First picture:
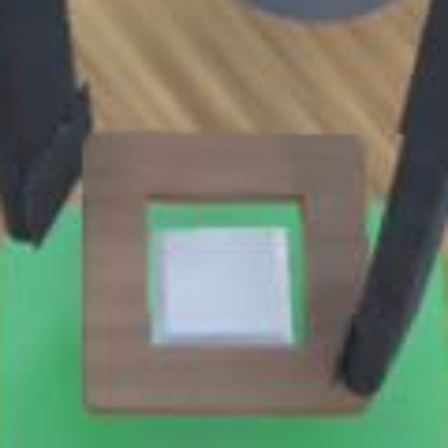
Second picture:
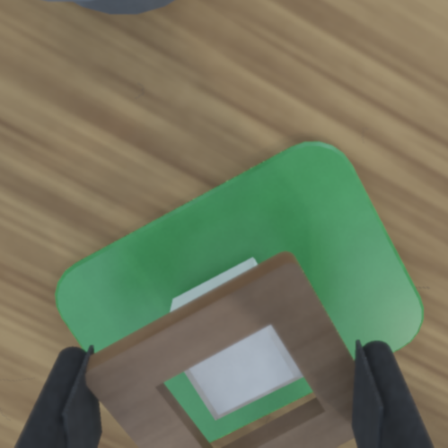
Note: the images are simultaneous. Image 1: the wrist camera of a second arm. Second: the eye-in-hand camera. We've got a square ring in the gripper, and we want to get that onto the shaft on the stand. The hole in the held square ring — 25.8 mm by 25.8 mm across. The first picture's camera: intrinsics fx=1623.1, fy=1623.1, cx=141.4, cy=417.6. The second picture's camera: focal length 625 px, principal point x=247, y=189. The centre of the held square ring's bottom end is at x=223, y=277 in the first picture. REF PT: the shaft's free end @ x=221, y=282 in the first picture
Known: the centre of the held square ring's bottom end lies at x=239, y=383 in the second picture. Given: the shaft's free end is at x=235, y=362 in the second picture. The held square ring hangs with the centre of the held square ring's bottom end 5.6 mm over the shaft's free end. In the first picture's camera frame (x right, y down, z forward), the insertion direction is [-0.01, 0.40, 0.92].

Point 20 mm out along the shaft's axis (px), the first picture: x=229, y=221
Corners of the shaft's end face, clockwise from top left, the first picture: x=163, y=233, x=275, y=231, x=281, y=332, x=166, y=333
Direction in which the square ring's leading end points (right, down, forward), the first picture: [-0.07, 0.22, 0.97]
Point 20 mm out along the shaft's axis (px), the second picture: x=235, y=416
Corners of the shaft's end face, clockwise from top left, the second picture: x=175, y=347, x=252, y=307, x=294, y=377, x=218, y=415
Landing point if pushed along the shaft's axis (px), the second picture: x=239, y=369
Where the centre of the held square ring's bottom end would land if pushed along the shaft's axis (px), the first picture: x=221, y=293
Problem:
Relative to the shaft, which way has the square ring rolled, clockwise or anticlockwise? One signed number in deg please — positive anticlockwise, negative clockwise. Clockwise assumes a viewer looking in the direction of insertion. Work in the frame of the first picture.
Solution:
0
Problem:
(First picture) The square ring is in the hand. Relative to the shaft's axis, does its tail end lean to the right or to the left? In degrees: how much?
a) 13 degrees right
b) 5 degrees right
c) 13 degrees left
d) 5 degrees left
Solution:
b
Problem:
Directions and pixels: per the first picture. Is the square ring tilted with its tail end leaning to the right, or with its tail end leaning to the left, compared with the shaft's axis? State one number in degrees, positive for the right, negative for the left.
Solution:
5
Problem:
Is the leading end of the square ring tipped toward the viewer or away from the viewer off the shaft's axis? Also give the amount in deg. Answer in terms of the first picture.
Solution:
10 degrees away
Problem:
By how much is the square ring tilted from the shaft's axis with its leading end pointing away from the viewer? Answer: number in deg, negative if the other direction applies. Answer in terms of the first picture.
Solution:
10
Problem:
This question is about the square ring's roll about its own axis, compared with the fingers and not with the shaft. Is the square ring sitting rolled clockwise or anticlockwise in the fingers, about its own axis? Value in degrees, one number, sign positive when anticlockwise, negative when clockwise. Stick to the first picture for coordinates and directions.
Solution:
27
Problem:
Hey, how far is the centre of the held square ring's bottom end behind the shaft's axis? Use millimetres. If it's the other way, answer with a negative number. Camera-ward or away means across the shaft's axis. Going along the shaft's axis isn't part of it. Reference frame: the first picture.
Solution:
-2
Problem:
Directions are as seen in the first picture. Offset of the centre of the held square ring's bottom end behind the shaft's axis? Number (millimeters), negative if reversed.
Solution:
-2
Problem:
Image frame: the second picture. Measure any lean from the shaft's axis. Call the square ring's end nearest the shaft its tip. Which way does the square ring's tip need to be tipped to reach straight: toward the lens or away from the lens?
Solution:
Away from the lens, by 8°.
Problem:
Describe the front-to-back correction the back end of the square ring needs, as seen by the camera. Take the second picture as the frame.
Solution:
Leaning toward the camera
